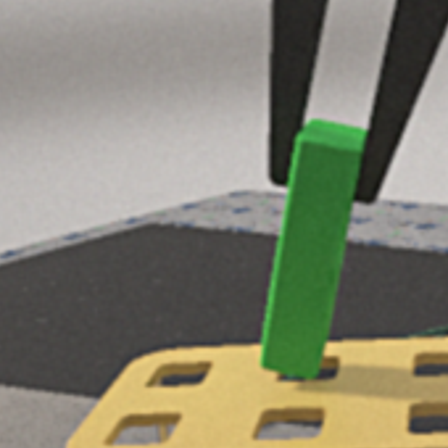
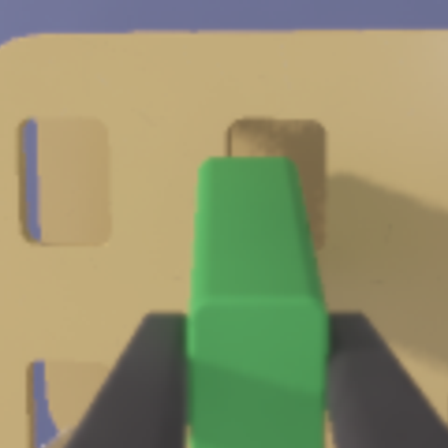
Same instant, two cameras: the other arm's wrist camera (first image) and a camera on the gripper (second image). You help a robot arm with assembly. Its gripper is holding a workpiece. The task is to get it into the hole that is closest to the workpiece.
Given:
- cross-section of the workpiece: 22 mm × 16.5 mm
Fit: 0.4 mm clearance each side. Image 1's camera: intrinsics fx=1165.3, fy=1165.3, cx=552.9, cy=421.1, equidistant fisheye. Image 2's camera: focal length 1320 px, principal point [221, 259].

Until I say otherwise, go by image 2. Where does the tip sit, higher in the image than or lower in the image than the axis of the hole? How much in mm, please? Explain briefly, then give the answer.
Tip at [247, 220], hole at [276, 186]
Gap along the axis ≈ 5.0 mm
Pushed straight in, it lands at [254, 215]
Its miss has a component of 30.3 px down in the image
Scale that way ≈ 5.86 px/mm
Offset = 30.3 / 5.86 = 5.2 mm
Answer: 5.2 mm lower
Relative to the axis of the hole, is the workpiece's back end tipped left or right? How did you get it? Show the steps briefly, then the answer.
Tip at [247, 220]
50 mm back along its center line: [254, 333]
If it were straight, that would be at [157, 274]
The difference has a component of 92.5 px right
At about 7.41 px/mm, that's 92.5 / 7.41 = 12.5 mm
Its back end leans asin(12.5 / 50) = 14° that way, so its tip points left
Answer: right
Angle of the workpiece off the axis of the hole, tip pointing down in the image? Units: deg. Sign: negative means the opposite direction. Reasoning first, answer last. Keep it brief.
Tip at [247, 220]
50 mm back along its center line: [254, 333]
If it were straight, that would be at [157, 274]
The difference has a component of 57.2 px down in the image
At about 7.51 px/mm, that's 57.2 / 7.51 = 7.6 mm
Its back end leans asin(7.6 / 50) = 9° that way, so its tip points up in the image
Answer: -9
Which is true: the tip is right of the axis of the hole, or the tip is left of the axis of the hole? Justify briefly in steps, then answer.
Tip at [247, 220], hole at [276, 186]
Gap along the axis ≈ 5.0 mm
Pushed straight in, it lands at [254, 215]
Its miss has a component of 21.7 px left
Scale that way ≈ 5.77 px/mm
Offset = 21.7 / 5.77 = 3.8 mm
Answer: left
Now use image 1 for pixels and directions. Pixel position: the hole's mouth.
[309, 368]
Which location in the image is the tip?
[292, 357]
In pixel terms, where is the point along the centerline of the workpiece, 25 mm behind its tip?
[306, 277]
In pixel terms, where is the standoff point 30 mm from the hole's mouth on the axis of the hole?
[301, 266]
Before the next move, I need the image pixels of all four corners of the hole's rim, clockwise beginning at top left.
[285, 357], [342, 355], [335, 380], [274, 382]
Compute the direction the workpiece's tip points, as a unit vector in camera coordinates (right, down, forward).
[-0.25, 0.85, 0.47]
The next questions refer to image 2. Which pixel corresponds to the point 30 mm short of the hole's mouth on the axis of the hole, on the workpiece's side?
[232, 210]
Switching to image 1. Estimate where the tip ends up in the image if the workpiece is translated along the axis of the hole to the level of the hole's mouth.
[294, 374]
